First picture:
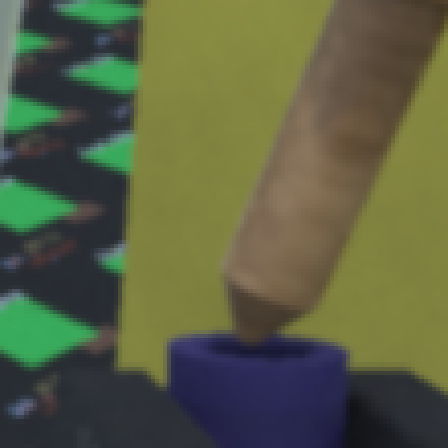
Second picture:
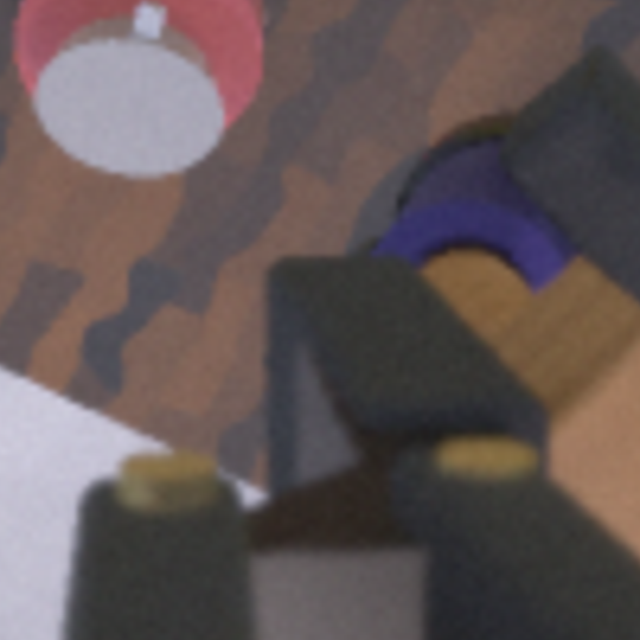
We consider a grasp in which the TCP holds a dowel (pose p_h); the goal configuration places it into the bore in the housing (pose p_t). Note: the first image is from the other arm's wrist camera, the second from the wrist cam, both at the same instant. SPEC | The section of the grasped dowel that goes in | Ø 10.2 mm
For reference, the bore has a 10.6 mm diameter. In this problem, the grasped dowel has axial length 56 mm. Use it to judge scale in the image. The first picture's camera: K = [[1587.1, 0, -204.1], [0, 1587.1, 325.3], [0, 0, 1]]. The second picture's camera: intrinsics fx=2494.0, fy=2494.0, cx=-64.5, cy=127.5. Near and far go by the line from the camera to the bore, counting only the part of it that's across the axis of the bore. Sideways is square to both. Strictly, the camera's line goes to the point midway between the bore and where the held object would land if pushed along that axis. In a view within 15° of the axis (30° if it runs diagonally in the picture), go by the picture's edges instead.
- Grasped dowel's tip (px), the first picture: (246, 339)
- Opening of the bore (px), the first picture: (257, 348)
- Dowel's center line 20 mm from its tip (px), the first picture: (326, 156)
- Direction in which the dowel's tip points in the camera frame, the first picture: [-0.28, 0.88, 0.39]
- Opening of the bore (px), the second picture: (466, 303)
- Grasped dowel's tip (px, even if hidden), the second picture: (446, 295)
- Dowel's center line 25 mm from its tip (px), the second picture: (523, 376)
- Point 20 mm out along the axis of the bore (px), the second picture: (430, 371)
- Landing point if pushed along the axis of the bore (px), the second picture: (447, 293)
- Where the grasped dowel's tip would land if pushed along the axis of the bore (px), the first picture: (246, 344)
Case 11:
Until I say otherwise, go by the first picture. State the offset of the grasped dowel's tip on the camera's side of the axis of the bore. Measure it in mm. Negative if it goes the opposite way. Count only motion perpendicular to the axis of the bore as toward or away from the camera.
-1
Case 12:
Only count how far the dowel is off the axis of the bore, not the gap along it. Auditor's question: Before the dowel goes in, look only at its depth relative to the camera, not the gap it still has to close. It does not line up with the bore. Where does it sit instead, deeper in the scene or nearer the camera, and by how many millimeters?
Deeper in the scene, 1 mm
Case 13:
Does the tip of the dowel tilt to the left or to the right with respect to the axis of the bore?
Left
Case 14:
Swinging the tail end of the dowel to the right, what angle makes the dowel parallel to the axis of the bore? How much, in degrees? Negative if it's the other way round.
-19.2
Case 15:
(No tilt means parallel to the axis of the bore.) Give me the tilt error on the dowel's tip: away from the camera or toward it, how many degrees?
Away from the camera, 8.7°
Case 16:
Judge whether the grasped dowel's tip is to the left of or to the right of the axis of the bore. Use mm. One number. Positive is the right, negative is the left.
-1
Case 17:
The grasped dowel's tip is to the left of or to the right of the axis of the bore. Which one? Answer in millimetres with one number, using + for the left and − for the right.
1
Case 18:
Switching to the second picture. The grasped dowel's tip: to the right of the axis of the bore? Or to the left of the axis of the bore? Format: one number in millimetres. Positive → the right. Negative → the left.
-2
